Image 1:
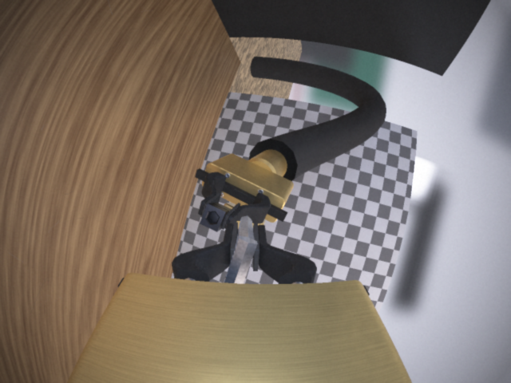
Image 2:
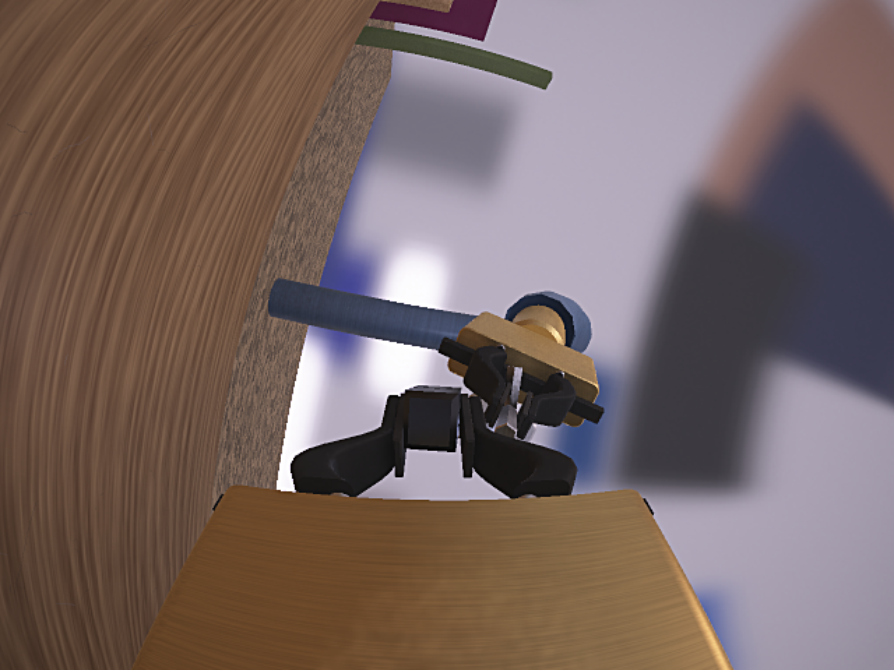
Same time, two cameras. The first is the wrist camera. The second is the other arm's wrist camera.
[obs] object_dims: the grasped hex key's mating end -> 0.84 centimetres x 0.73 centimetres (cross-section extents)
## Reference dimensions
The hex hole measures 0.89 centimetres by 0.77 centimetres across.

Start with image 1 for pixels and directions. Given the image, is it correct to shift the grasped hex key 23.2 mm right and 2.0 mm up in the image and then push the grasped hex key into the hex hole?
No. That move goes the wrong way. Tilt the grasped hex key's tail end 5.6° left and 3.3° up in the image, pivoting on its tip. Twist it 5.2° clockwise, as seen from its tail end. Move the grasped hex key 23.2 mm left and 2.0 mm up in the image. Then slide it straight in.
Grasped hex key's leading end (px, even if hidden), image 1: (245, 221)
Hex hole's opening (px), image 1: (212, 217)
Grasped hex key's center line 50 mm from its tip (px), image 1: (245, 241)
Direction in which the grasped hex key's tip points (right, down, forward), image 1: [-0.04, -0.04, 1.00]
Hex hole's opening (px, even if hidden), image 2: (438, 409)
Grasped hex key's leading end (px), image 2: (505, 435)
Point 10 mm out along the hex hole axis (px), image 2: (440, 406)
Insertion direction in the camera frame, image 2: [-0.06, -0.08, -1.00]
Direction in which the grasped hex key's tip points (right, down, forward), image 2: [-0.17, -0.07, -0.98]
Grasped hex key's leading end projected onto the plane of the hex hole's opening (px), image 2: (505, 436)
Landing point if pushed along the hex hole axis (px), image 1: (245, 221)
